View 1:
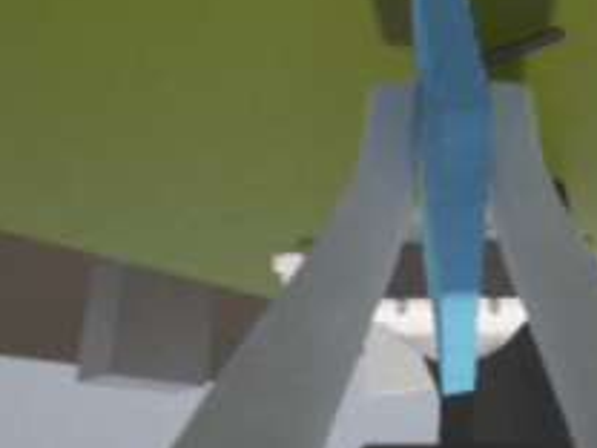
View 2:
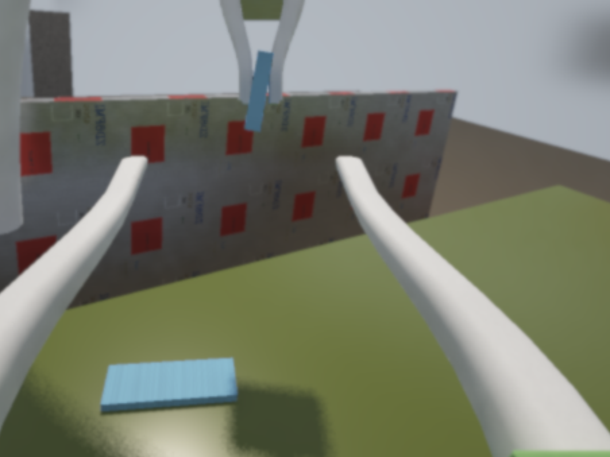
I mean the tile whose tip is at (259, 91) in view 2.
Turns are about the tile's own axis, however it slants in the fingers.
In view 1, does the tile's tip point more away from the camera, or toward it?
away
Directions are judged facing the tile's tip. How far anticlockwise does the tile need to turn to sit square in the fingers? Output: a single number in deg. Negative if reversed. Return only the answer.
9
